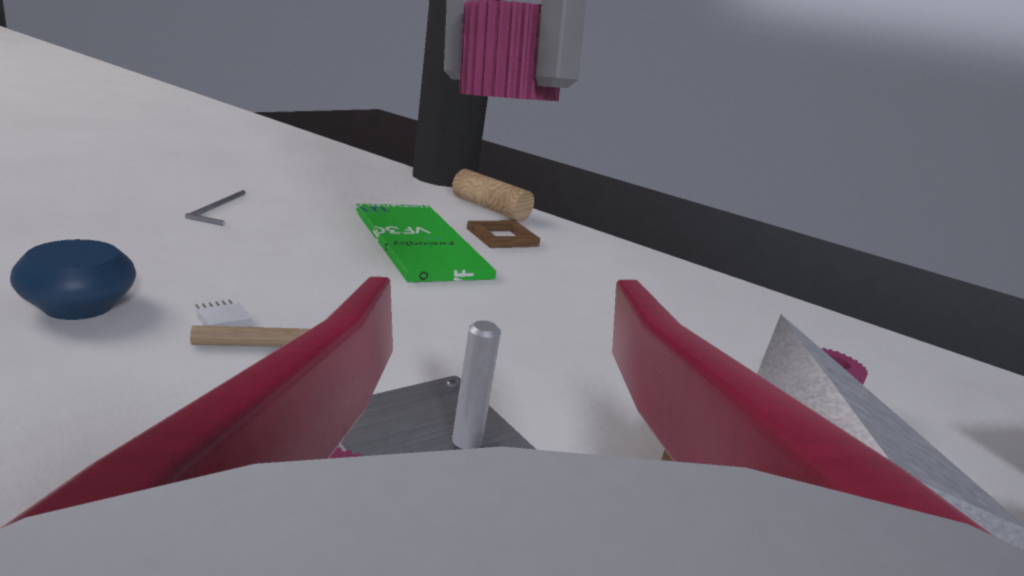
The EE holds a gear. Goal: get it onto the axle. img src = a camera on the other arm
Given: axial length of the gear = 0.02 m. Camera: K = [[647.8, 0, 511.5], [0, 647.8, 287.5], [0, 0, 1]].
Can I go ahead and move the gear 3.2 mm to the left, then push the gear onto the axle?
No. That move goes the wrong way. Swing the gear's top 5° to the right and 6° nearer to the camera, pivoting on its leading end. Move the gear 3.2 mm to the right. Then guide it straight on.
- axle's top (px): [485, 325]
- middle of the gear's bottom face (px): [509, 97]
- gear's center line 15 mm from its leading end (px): [513, 32]
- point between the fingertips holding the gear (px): [506, 83]
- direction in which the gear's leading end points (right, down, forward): [-0.08, 0.95, 0.30]
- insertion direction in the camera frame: [-0.16, 0.91, 0.39]
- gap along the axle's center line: 62.7 mm
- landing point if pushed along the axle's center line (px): [474, 323]
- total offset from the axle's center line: 3.2 mm
